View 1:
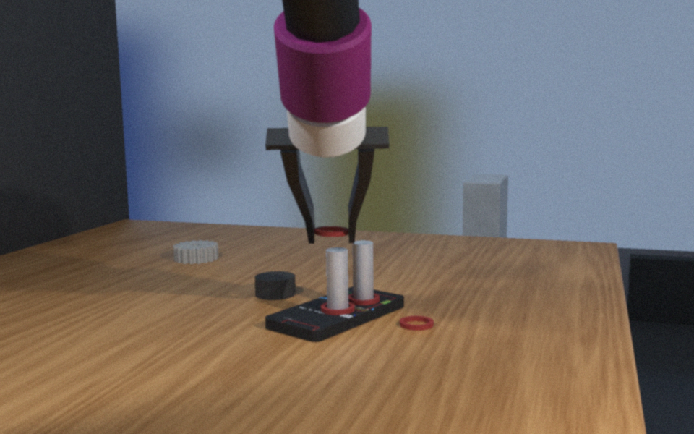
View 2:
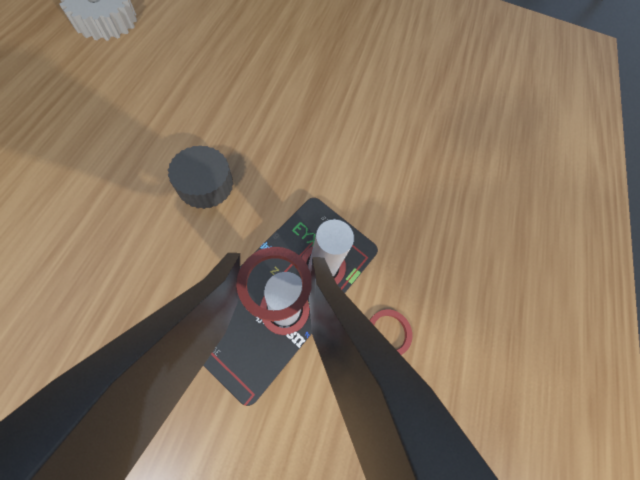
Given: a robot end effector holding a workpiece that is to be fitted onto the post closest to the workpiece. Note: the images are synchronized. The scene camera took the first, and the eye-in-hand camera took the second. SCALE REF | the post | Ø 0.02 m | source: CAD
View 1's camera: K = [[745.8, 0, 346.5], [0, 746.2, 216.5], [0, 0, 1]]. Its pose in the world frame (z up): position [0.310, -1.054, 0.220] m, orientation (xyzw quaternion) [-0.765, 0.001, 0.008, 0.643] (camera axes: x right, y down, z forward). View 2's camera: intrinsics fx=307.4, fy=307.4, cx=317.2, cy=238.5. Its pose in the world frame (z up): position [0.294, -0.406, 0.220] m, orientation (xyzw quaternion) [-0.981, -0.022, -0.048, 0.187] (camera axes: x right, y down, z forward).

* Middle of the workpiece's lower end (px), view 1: (331, 233)
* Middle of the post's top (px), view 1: (336, 249)
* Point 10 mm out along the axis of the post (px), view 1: (336, 239)
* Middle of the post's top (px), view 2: (285, 291)
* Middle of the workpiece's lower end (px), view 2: (274, 284)
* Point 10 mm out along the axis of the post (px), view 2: (285, 287)
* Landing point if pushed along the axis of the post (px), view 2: (275, 291)
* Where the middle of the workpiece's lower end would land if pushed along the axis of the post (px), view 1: (331, 249)
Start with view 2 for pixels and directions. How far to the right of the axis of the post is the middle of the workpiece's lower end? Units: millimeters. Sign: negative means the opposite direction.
-4.6
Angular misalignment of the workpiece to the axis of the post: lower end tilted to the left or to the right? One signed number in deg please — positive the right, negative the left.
-2
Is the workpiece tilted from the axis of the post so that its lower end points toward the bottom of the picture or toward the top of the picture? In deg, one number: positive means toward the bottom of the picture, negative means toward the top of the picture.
0
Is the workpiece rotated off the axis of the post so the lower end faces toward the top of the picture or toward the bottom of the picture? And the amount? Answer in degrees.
0°
